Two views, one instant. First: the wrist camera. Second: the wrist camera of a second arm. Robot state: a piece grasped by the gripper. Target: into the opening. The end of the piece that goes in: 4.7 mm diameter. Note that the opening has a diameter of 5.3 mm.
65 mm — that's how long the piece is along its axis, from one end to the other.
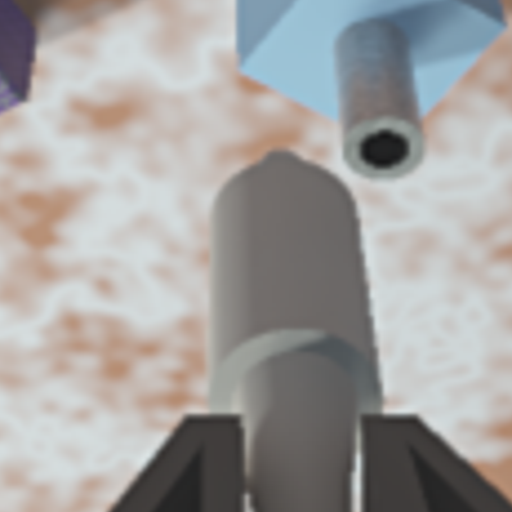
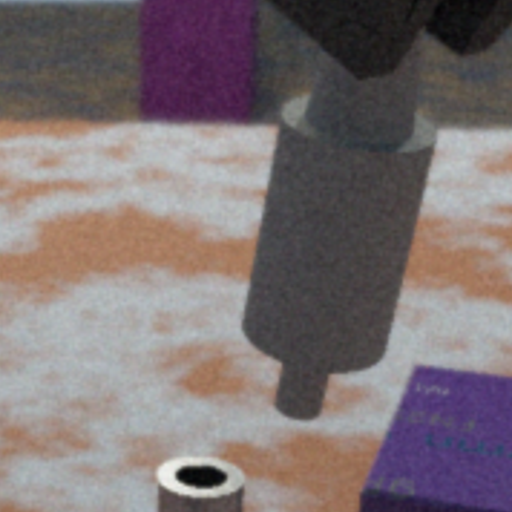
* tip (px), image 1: (280, 168)
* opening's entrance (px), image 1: (384, 149)
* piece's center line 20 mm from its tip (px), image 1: (289, 306)
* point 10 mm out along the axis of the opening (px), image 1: (393, 225)
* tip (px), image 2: (297, 408)
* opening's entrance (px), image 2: (200, 476)
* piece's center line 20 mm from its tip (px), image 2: (335, 232)
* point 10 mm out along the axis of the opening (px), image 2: (203, 384)
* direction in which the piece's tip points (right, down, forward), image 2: [-0.05, 0.88, 0.47]
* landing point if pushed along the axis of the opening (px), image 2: (295, 455)
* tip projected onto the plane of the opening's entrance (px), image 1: (278, 129)
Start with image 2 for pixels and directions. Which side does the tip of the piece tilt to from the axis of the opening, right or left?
left
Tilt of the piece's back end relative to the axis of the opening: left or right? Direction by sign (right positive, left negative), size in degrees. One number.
+7
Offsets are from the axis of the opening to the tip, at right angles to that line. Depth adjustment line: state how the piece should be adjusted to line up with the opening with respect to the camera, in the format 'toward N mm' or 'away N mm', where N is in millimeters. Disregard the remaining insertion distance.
toward 6.0 mm
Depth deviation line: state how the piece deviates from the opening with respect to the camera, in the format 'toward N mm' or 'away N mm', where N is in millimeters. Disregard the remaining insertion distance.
away 6.0 mm
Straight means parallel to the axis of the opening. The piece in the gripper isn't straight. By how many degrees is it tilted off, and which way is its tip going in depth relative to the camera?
7°, tip away from the camera
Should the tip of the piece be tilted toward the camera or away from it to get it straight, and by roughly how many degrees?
Toward the camera, 7°
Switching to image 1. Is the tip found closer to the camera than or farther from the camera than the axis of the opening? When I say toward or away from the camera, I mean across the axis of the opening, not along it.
closer
